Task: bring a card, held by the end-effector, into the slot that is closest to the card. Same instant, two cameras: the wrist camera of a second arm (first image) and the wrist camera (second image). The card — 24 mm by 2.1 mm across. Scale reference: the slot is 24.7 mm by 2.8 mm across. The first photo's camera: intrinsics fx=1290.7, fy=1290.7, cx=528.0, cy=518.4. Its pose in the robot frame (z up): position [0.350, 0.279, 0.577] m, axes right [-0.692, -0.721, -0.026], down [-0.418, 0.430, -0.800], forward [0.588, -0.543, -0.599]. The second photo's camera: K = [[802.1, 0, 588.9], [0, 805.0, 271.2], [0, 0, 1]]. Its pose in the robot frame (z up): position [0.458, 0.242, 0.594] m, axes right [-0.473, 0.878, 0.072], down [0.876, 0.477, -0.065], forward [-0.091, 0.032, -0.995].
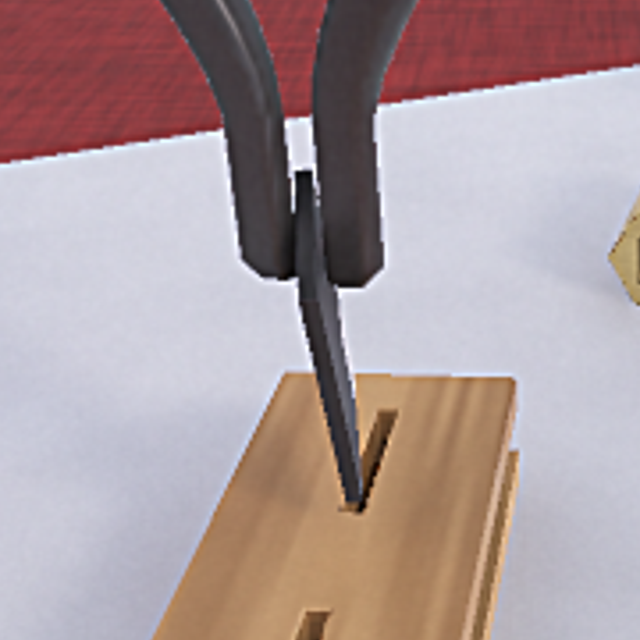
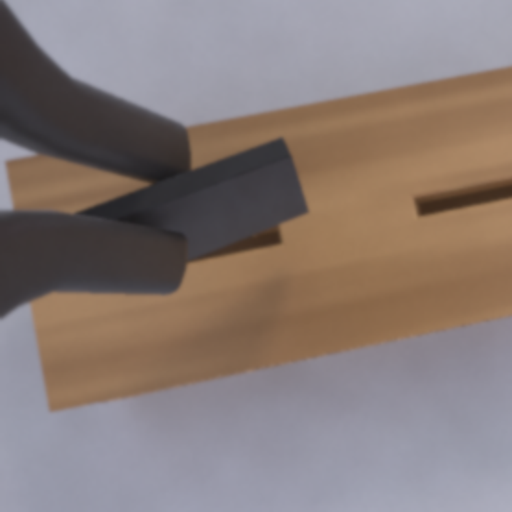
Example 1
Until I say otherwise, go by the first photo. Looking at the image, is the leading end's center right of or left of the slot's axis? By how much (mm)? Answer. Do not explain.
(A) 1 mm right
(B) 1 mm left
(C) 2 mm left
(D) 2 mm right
C
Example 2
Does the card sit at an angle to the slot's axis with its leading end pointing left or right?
right
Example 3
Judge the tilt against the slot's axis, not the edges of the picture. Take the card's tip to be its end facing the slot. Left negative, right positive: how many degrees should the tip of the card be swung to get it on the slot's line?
-4°
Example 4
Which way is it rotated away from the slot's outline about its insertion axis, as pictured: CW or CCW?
CCW
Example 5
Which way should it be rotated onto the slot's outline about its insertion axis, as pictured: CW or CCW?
CW
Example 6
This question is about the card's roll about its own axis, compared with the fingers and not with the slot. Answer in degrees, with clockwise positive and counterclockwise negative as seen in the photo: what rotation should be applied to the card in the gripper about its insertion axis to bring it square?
+26°
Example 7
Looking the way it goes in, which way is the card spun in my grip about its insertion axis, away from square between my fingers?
Counterclockwise
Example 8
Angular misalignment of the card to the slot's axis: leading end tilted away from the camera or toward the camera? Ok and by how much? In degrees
away, 12°
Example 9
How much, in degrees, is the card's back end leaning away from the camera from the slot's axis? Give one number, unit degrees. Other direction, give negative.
-12
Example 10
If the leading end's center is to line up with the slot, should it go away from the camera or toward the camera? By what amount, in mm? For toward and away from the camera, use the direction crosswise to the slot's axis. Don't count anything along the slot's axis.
away, 6 mm
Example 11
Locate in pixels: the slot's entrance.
(371, 457)
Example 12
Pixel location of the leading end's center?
(350, 435)
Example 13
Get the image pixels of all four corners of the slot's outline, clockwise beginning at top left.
(378, 408), (397, 409), (362, 511), (341, 510)
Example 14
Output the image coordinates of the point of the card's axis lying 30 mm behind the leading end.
(308, 245)
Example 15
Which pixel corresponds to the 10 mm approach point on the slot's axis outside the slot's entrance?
(363, 394)
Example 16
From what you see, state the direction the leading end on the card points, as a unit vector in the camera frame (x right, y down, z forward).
[0.05, 0.65, 0.75]
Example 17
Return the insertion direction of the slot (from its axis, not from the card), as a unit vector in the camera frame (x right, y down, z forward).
[0.03, 0.80, 0.60]
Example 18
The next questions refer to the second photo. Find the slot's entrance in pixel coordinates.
(190, 252)
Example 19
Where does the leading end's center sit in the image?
(217, 240)
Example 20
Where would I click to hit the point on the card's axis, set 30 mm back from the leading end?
(165, 196)
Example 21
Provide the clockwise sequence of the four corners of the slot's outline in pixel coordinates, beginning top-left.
(97, 260), (277, 224), (281, 244), (101, 280)
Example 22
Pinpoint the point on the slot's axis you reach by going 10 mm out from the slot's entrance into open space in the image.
(157, 245)
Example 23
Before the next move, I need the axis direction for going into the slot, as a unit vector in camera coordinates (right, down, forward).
[-0.07, 0.06, 1.00]
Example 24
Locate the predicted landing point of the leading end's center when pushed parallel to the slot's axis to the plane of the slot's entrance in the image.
(238, 246)
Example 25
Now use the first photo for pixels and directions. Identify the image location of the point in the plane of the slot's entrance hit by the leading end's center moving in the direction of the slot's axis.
(356, 485)
